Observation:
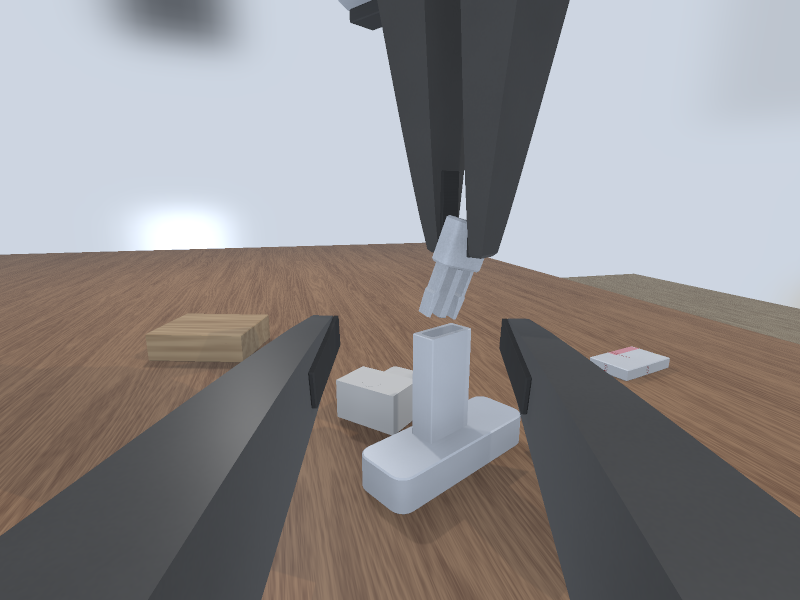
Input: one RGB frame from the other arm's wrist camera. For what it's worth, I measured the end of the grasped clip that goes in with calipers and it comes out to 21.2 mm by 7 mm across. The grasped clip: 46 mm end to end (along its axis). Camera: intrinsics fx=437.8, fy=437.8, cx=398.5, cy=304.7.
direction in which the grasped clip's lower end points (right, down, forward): [-0.31, 0.91, 0.26]
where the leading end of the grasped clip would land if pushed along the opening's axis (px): (437, 332)
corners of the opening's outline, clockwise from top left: (420, 333), (451, 324), (464, 328), (432, 337)

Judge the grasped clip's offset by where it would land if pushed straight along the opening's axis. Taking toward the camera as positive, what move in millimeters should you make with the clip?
-2.7 mm
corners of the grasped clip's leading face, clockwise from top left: (418, 310), (446, 313), (455, 319), (427, 317)
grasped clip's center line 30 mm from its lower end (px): (459, 255)

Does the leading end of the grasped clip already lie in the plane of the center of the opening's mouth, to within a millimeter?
no

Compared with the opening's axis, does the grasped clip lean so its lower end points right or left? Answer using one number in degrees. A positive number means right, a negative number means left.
-18

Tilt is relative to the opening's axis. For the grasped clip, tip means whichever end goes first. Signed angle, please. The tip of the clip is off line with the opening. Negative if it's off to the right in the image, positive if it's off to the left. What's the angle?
18°
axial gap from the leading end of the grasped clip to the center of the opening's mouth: 8.5 mm
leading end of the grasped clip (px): (437, 315)

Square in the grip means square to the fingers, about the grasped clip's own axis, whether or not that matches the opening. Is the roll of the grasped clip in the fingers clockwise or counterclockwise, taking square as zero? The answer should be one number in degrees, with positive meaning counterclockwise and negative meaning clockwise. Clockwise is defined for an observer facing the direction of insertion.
-8
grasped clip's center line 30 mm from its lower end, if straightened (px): (438, 252)
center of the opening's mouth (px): (442, 330)
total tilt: 18°
